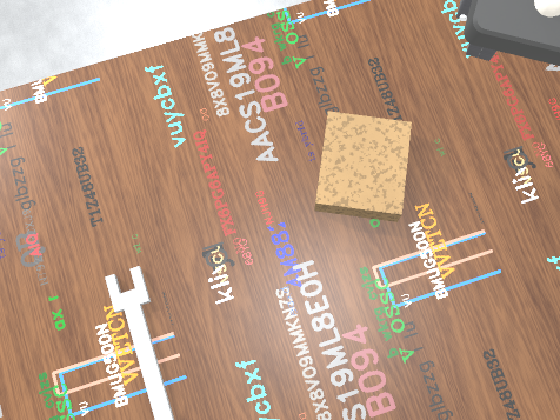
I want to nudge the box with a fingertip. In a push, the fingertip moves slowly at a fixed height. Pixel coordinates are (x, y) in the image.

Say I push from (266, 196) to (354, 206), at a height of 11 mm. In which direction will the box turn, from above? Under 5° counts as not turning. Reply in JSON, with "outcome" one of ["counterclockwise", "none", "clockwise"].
{"outcome": "counterclockwise"}
